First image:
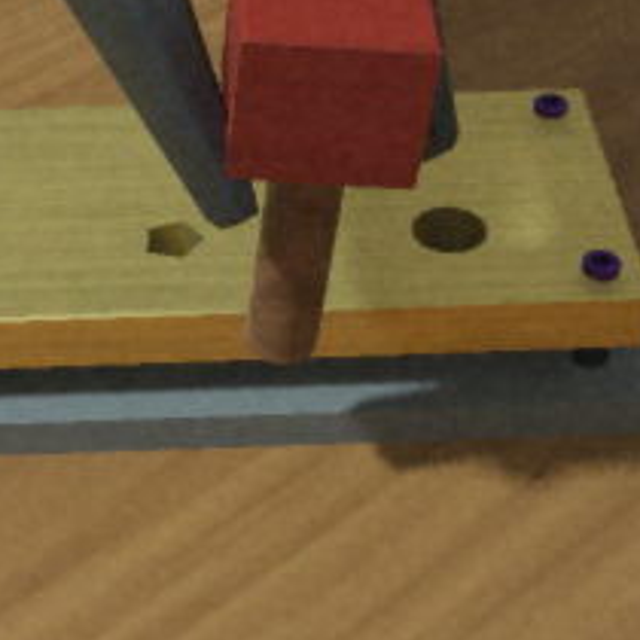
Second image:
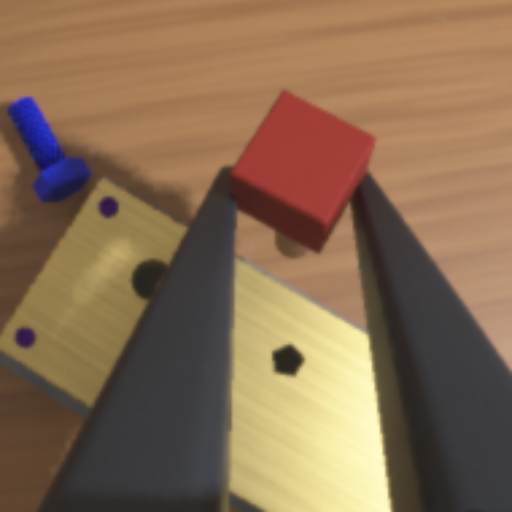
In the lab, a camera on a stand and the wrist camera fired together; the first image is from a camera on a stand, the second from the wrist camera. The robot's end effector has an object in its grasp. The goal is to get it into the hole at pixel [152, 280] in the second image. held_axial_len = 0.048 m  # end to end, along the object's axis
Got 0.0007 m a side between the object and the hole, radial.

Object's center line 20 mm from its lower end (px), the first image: (301, 207)
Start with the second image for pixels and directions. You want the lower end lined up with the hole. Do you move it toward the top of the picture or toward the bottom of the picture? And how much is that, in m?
Down, 0.0089 m
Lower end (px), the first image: (281, 338)
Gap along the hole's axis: 0.0034 m
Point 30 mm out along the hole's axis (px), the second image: (146, 254)
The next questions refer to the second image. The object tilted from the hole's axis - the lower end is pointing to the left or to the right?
Right
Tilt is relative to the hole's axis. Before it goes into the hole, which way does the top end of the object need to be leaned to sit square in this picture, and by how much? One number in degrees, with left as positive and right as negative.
-4°
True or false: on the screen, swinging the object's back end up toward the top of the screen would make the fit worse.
True
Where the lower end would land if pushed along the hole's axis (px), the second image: (291, 243)
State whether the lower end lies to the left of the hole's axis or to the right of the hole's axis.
Right
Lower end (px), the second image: (293, 240)
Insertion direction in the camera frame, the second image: [-0.07, 0.26, 0.96]
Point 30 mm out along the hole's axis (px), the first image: (462, 28)
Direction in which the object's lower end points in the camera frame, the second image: [0.00, 0.37, 0.93]
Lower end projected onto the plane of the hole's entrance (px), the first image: (281, 360)
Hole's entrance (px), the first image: (449, 229)
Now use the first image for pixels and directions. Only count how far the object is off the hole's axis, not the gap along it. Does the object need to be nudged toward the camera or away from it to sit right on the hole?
Away from it
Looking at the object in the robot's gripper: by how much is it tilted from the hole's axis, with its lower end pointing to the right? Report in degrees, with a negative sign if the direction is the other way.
-7
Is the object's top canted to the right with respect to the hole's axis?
Yes
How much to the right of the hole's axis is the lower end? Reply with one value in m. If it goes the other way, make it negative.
-0.0199
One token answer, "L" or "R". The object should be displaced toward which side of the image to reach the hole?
R
